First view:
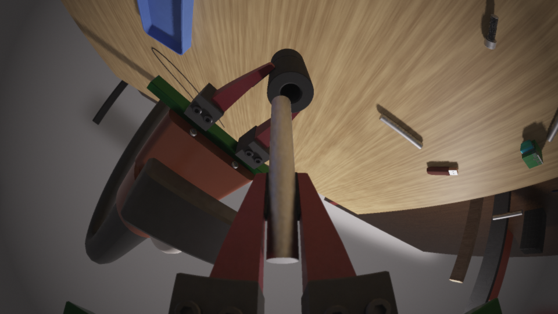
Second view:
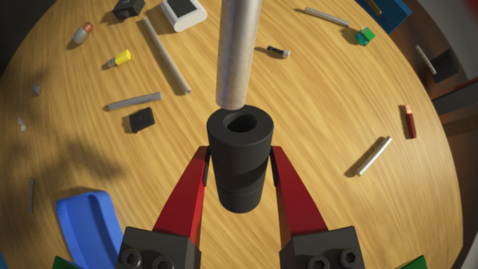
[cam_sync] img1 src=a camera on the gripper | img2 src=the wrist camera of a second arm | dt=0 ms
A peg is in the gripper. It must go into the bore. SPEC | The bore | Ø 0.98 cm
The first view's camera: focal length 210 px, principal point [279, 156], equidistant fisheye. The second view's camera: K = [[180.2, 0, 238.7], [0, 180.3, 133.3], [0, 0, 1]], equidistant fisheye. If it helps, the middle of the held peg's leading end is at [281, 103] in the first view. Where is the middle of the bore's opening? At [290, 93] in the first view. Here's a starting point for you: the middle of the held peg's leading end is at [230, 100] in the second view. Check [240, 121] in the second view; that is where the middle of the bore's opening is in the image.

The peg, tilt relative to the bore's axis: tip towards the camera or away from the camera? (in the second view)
Away
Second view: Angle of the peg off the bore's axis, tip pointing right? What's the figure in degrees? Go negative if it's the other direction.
-6.3
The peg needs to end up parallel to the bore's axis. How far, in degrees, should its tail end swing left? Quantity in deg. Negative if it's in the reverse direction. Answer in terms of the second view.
6.3
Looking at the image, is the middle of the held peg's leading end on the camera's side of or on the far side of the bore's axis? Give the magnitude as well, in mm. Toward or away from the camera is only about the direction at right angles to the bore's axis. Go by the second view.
3.5 mm to the camera's side
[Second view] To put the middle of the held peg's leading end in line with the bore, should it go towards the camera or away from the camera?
Away
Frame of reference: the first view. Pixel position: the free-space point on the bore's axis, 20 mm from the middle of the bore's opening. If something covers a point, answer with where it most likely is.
[292, 114]
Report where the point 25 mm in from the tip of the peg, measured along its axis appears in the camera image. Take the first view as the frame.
[281, 146]
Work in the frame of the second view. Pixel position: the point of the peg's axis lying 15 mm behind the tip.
[235, 50]
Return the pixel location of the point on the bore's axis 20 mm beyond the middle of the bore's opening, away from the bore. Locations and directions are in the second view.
[240, 62]
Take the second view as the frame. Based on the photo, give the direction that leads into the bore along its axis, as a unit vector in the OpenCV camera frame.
[0.00, 0.75, 0.66]
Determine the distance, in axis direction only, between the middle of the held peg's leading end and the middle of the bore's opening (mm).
10.1
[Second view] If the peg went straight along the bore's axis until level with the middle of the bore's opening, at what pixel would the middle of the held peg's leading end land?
[231, 128]
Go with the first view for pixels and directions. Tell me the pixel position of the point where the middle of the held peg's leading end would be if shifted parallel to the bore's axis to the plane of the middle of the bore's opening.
[280, 93]
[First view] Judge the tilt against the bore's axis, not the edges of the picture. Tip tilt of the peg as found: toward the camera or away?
As found, the tip is tilted 8.4° toward the camera.
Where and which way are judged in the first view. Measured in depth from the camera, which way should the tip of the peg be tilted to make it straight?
Away from the camera
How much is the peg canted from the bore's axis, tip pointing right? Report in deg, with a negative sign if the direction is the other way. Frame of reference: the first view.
0.5
